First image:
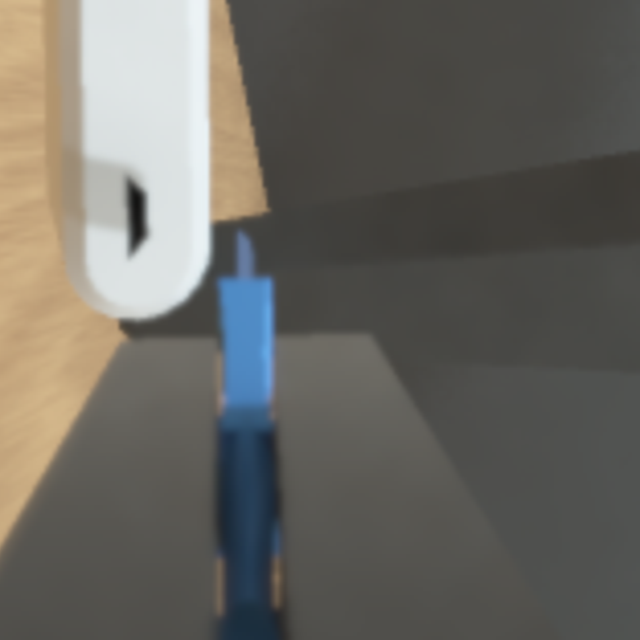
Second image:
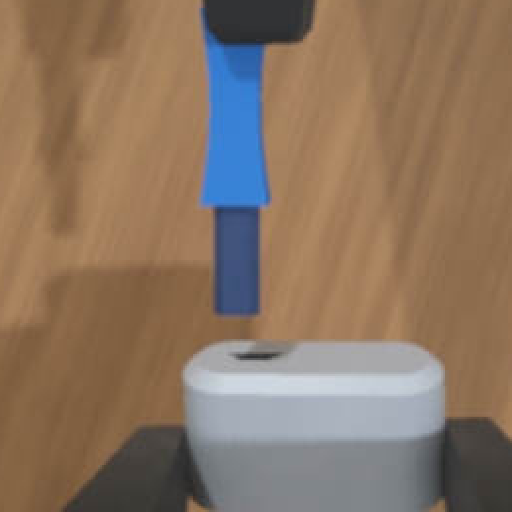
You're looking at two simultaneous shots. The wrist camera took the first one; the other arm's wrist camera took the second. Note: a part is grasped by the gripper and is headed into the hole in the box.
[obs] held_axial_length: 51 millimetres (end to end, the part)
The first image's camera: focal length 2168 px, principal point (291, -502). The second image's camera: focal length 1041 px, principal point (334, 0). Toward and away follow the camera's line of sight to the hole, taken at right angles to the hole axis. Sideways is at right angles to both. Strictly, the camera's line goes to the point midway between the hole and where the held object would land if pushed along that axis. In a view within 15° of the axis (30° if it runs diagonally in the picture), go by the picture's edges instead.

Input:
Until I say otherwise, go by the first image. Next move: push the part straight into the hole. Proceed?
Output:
Not yet. Tilt the part's rear end 9° right and 4° away from the camera, pivoting on its leading end. Move the part 5.8 mm left and 3.2 mm towards the camera. Then slide it straight in.
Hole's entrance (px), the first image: (137, 216)
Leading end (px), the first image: (244, 263)
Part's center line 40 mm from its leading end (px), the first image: (248, 554)
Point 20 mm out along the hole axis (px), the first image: (176, 327)
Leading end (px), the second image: (236, 315)
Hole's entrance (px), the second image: (255, 356)
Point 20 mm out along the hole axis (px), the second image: (249, 190)
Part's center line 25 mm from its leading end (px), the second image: (235, 84)
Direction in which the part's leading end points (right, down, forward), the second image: [0.01, 1.00, -0.03]
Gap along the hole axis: 8.2 mm
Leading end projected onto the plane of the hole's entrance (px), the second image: (238, 385)
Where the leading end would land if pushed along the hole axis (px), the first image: (225, 221)
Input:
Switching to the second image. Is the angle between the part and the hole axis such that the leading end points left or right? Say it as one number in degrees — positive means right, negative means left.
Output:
-2
